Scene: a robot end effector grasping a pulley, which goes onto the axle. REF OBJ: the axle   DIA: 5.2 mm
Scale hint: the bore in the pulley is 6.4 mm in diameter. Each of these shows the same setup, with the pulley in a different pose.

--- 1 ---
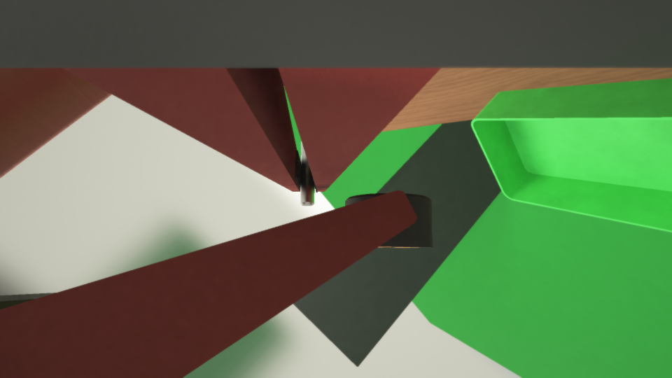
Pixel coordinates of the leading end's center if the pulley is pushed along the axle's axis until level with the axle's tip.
(387, 195)

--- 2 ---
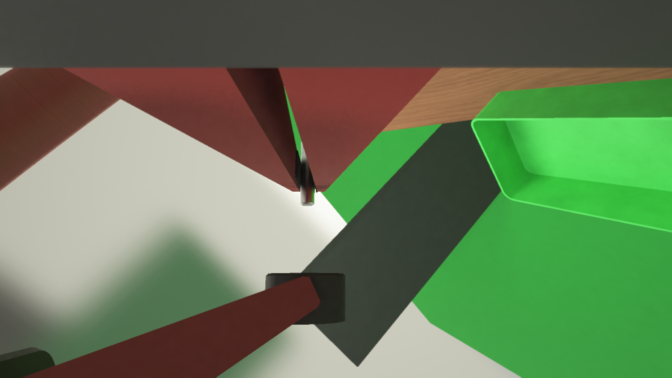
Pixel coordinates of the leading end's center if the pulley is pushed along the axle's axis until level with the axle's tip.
(307, 205)
